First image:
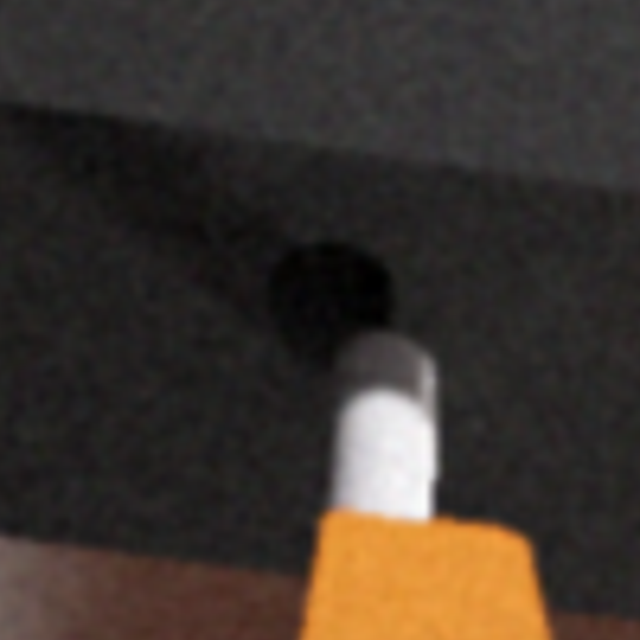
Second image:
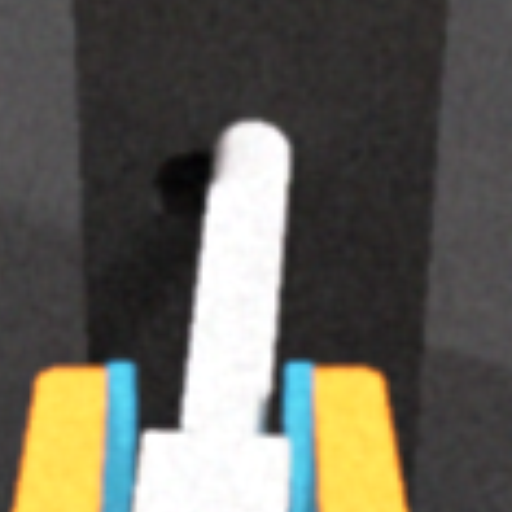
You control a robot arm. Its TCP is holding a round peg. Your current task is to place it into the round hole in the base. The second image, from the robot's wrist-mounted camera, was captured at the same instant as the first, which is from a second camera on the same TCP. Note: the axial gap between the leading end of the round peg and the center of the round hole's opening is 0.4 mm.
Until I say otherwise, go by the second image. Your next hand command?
Tilt the round peg's back end 4° right and 2° toward the camera, pivoting on its leading end. Shift the round peg 4 mm left and 4 mm away from the camera. Then guide it straight in.
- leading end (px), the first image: (382, 378)
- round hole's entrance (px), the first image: (327, 297)
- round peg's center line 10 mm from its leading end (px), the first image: (376, 477)
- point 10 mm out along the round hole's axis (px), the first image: (325, 408)
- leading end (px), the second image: (252, 153)
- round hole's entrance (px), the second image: (195, 189)
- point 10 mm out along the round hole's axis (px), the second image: (195, 265)
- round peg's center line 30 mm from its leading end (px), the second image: (225, 416)
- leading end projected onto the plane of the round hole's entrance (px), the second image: (252, 150)
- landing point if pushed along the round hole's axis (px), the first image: (382, 374)

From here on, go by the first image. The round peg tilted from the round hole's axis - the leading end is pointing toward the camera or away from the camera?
away
